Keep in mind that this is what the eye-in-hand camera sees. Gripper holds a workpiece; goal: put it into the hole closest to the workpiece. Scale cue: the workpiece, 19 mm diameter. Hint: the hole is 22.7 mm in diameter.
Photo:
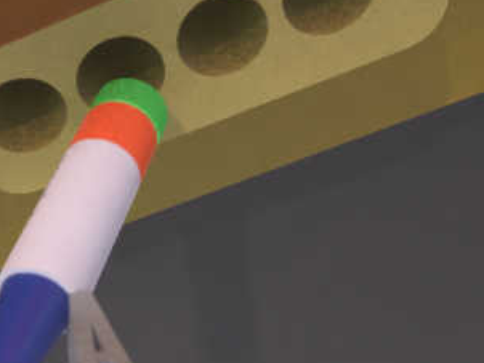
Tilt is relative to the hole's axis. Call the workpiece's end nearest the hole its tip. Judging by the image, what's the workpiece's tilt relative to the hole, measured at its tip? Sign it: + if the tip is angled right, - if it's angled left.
24°
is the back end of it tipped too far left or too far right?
left
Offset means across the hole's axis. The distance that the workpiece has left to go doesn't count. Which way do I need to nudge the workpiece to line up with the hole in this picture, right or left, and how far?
Left, 0.6 mm
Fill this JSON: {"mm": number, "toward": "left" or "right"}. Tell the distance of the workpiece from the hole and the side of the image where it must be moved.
{"mm": 0.6, "toward": "left"}
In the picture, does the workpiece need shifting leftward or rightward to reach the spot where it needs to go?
It needs shifting leftward.
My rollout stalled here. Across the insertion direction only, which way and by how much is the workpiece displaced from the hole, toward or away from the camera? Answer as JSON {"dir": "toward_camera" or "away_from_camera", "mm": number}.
{"dir": "away_from_camera", "mm": 5.7}
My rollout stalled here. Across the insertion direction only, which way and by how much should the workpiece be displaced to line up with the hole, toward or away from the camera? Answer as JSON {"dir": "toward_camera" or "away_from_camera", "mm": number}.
{"dir": "toward_camera", "mm": 5.7}
